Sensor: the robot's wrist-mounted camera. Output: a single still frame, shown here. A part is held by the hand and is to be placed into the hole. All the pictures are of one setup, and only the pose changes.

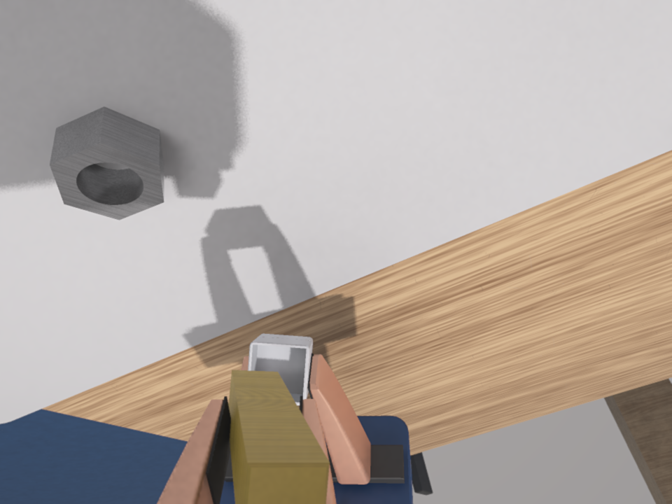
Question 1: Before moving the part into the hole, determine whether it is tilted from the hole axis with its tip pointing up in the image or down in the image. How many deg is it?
1° up
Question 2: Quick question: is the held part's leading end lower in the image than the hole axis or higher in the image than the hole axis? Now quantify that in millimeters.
0 mm
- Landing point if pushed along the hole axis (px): [265, 374]
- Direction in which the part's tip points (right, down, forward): [-0.24, 0.01, 0.97]

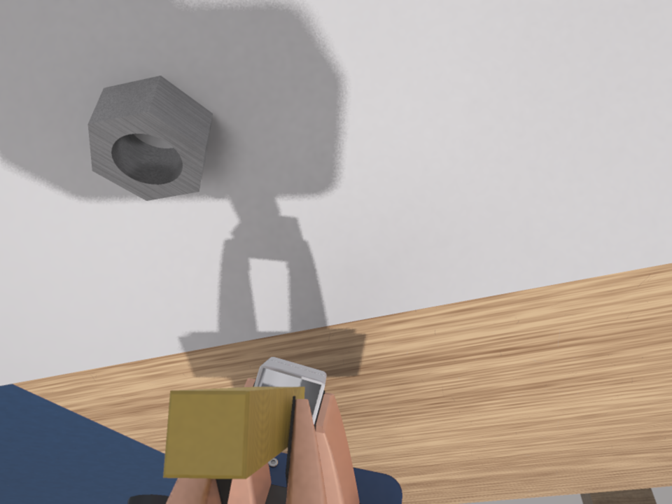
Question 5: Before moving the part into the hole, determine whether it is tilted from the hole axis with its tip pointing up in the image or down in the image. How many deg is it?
9° down
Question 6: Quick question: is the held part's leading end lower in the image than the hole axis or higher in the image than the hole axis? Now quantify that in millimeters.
0 mm
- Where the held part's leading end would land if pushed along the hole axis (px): [283, 407]
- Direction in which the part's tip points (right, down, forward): [0.07, 0.25, 0.97]

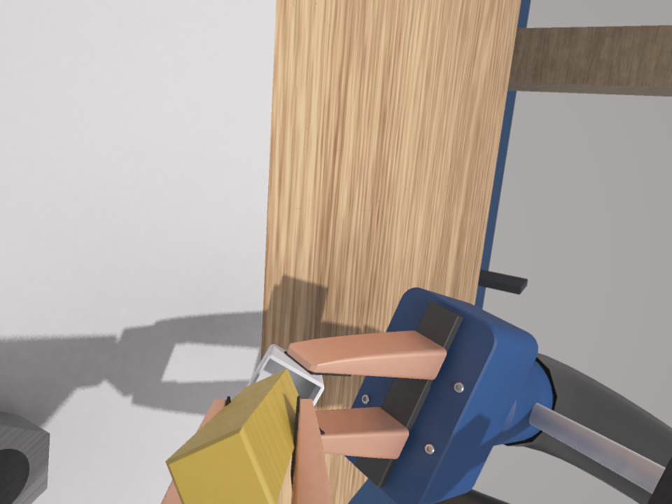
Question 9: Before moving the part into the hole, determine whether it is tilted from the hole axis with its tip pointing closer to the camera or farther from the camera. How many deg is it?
4° farther
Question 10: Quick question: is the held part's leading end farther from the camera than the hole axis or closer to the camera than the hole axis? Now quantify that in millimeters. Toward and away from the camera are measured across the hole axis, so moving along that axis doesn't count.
2 mm closer
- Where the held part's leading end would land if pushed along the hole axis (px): [276, 391]
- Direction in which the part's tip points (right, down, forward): [0.01, 0.09, 1.00]

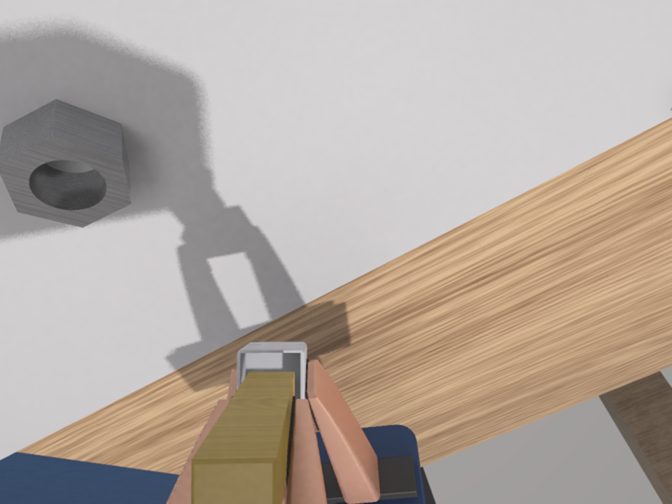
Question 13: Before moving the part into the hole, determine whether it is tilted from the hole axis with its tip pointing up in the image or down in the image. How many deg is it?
2° up
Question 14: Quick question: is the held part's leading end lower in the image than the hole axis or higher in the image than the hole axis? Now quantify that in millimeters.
2 mm lower
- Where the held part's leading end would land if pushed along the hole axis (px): [274, 390]
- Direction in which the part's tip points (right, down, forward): [-0.04, 0.04, 1.00]
